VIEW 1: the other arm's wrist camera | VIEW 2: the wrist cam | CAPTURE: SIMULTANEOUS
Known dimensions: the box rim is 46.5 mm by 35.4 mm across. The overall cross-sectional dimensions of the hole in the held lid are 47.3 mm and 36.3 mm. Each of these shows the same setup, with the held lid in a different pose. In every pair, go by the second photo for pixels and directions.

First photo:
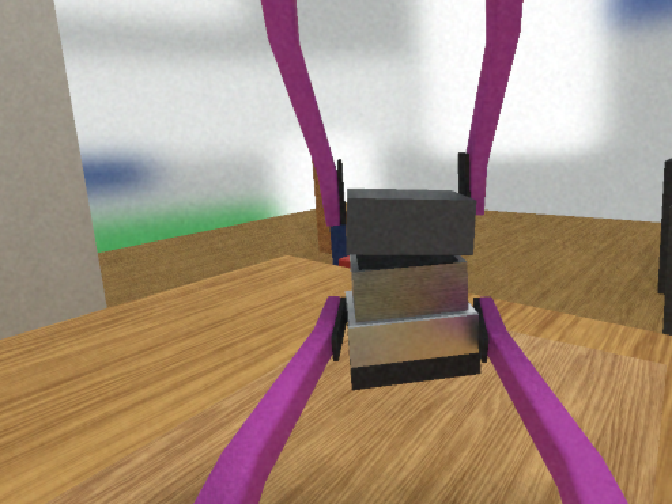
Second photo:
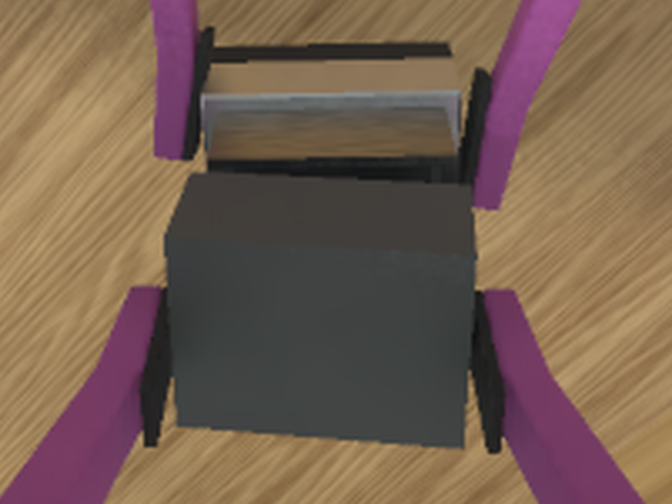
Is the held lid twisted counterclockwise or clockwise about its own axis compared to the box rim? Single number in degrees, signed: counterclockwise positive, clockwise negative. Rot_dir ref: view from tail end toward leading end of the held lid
-1.5

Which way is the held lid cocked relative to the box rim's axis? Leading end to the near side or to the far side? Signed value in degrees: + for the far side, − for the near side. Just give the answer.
-0.5

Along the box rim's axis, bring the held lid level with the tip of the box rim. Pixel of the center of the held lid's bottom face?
(328, 257)

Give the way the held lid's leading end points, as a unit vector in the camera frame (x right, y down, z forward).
[0.12, -0.39, 0.91]

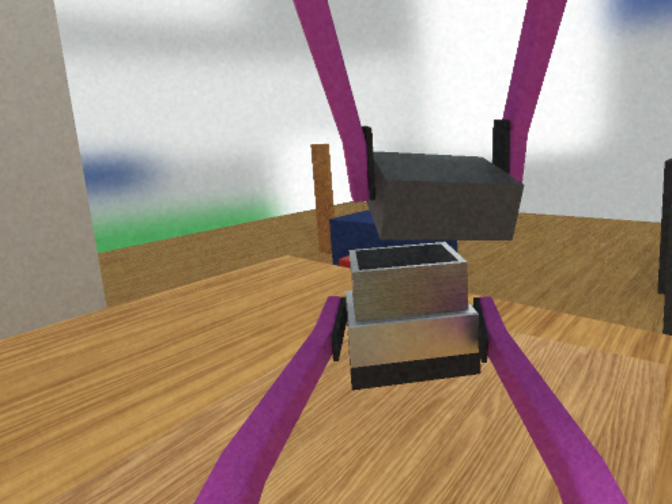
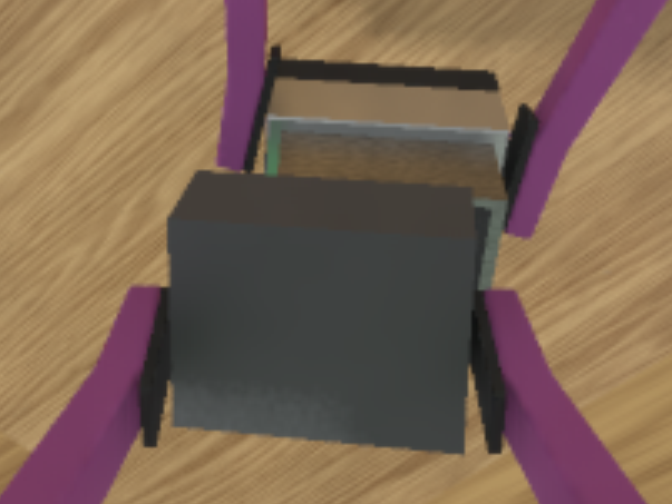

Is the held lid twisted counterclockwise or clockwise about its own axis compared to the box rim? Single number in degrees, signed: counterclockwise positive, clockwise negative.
3.7

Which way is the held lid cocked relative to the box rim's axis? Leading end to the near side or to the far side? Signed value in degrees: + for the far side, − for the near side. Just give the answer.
13.2

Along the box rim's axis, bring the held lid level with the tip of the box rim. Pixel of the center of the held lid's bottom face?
(330, 221)

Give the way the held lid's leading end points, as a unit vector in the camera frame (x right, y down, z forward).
[0.15, -0.25, 0.95]

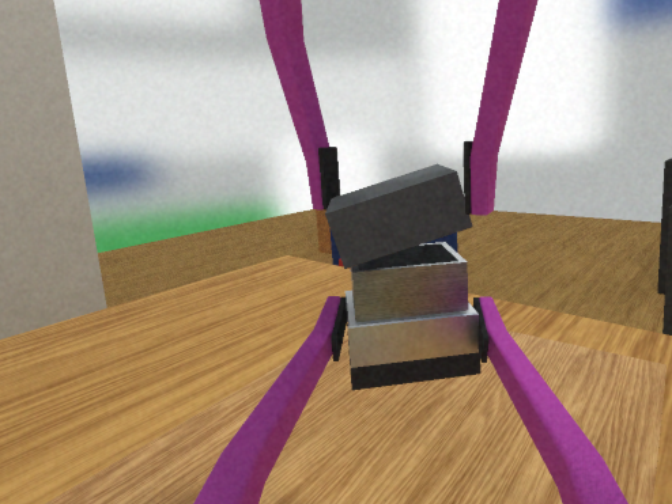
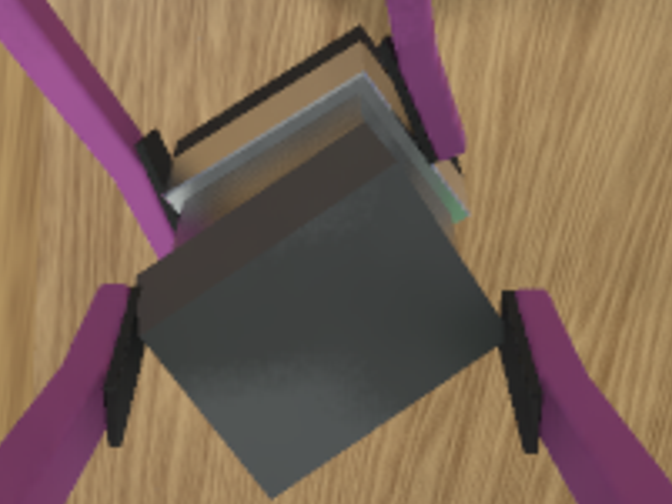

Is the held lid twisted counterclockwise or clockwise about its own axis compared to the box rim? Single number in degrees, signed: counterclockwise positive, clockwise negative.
-3.2

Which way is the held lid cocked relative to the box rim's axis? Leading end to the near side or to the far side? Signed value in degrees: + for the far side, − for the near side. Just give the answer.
8.7

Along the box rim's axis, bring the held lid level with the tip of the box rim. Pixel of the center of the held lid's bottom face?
(307, 249)

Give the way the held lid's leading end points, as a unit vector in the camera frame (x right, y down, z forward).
[-0.17, -0.23, 0.96]
